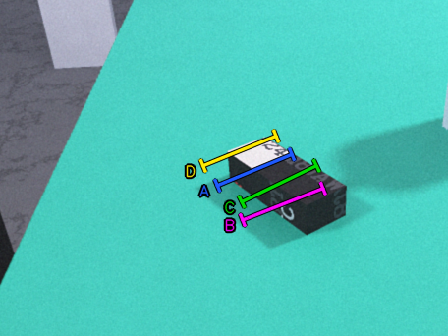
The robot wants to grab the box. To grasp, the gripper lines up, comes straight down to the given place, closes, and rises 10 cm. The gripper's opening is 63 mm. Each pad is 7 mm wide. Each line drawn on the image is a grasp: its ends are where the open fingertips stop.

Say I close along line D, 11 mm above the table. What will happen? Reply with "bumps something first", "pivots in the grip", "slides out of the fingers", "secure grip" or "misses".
misses
